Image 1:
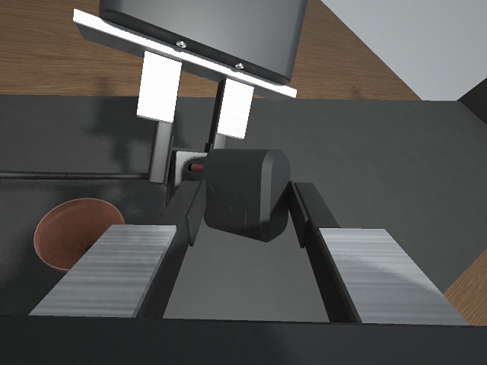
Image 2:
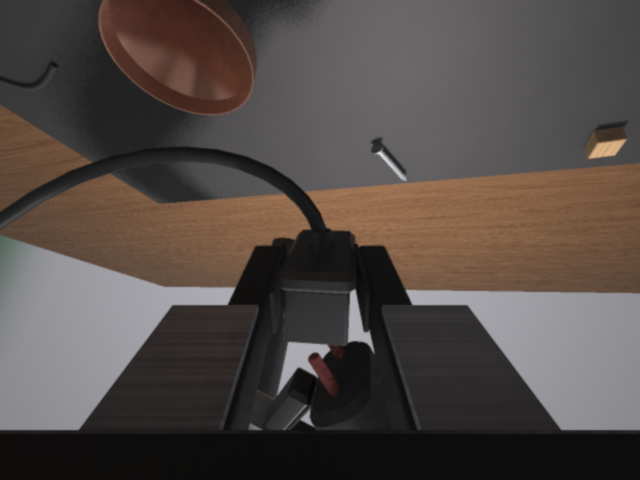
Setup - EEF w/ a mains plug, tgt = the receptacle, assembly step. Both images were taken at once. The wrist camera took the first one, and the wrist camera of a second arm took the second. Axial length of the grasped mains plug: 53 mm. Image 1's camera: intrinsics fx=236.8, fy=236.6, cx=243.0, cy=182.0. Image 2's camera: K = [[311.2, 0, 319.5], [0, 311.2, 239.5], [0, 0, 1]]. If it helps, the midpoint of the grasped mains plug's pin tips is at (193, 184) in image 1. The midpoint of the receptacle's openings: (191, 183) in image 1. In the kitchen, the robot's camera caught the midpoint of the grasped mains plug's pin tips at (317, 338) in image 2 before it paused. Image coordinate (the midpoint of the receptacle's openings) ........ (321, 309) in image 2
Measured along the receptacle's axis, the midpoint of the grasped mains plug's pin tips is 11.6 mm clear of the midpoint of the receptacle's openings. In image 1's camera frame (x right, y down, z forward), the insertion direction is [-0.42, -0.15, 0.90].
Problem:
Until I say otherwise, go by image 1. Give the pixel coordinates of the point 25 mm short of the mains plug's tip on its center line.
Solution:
(228, 189)
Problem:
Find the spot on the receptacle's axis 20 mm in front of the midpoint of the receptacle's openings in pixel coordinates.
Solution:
(199, 189)
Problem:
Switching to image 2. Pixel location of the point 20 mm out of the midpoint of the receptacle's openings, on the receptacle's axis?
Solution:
(321, 355)
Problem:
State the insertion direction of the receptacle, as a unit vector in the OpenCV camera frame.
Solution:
[0.01, -0.94, -0.34]
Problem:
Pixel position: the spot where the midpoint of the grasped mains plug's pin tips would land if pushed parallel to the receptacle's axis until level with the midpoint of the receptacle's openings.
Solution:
(317, 311)
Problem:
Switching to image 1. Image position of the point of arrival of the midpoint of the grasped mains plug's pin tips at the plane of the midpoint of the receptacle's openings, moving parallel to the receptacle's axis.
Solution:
(188, 181)
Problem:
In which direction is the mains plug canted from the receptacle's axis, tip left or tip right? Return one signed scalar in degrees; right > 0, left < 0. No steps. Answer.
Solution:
-30
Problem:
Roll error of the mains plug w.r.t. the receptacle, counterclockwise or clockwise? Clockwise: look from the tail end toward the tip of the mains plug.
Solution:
counterclockwise
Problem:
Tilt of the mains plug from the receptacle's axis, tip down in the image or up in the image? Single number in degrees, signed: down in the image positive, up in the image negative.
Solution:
0
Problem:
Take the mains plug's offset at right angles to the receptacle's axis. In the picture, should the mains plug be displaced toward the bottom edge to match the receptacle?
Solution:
Yes
